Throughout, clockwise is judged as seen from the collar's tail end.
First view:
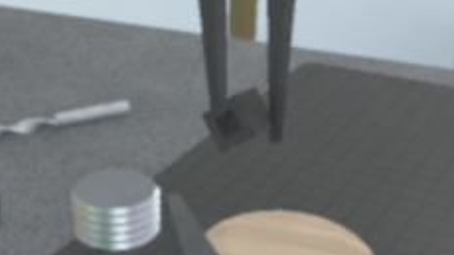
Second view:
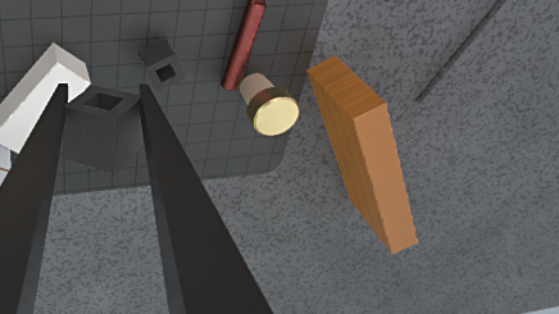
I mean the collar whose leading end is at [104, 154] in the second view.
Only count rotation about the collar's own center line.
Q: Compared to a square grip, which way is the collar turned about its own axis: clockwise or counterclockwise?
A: Clockwise
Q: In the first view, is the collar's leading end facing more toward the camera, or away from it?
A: Toward
